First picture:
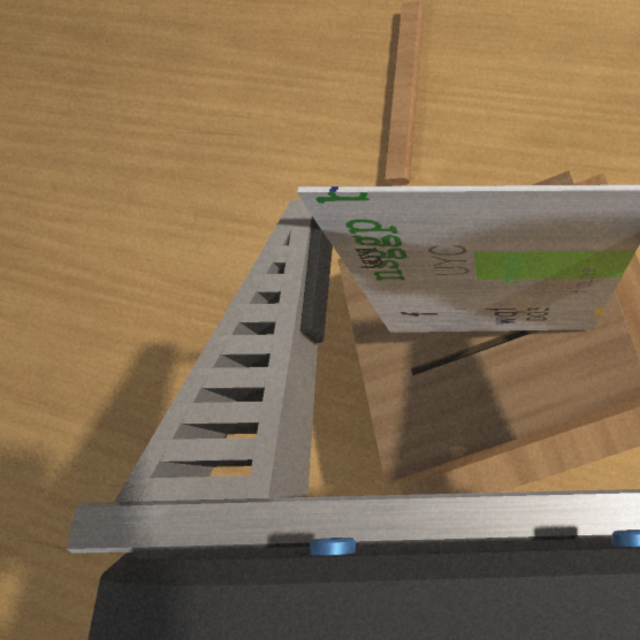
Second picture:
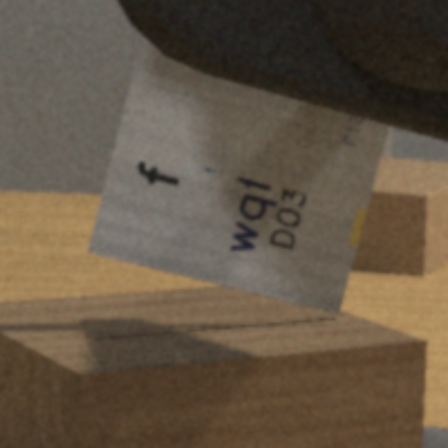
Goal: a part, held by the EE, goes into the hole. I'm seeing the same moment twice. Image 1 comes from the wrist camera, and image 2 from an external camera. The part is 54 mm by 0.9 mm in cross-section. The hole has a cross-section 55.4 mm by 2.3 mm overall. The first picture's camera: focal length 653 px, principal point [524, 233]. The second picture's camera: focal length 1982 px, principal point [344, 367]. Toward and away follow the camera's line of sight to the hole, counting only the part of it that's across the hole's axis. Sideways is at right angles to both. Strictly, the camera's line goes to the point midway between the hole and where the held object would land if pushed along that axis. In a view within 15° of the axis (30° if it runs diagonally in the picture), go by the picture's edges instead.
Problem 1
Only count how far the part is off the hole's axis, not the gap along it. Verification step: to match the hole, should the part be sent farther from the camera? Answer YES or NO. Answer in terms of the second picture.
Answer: NO

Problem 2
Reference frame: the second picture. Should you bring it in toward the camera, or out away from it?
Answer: In toward the camera

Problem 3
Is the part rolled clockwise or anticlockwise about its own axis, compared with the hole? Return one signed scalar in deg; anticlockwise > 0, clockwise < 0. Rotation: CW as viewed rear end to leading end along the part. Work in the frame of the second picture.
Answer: -16

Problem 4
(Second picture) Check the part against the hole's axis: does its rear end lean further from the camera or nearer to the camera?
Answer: further

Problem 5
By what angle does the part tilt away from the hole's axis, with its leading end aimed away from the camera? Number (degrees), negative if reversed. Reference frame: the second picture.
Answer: -7

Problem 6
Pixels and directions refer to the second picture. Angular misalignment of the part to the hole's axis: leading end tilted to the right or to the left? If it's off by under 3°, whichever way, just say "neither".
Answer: left
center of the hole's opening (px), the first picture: [502, 339]
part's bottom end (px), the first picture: [492, 329]
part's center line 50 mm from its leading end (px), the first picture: [489, 268]
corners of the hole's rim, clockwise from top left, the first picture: [411, 368], [594, 302], [596, 310], [413, 375]
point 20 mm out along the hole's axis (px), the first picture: [482, 327]
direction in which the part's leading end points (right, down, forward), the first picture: [-0.03, 0.37, 0.93]
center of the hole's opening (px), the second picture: [218, 328]
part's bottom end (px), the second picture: [215, 284]
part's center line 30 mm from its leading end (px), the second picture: [252, 141]
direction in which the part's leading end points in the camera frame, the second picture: [-0.26, 0.96, 0.09]
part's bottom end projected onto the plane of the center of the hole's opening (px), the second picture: [214, 327]
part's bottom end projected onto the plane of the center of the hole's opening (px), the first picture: [500, 334]
